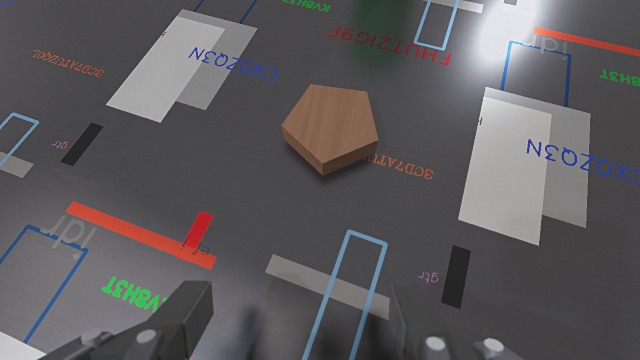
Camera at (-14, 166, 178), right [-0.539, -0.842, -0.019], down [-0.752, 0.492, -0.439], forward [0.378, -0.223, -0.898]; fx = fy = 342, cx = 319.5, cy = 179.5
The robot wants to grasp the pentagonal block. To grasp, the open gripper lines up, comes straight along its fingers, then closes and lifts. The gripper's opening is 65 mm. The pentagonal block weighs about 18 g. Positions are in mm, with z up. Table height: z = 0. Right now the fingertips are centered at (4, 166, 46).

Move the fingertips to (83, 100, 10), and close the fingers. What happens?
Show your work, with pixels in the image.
Open fingertips: (275, 125) and (385, 126)
Their height above the table: 10 mm
Way in: clear.
The fingers overlap it by 12 mm from their tips.
Width at the pads: 55 mm
Once gripped, the pads press on it about 5° from head-on.
Weight: about 18 g
Center of mass: (331, 126)
The pads can hold that.
Answer: It's held firmly, and lifts cleanly.
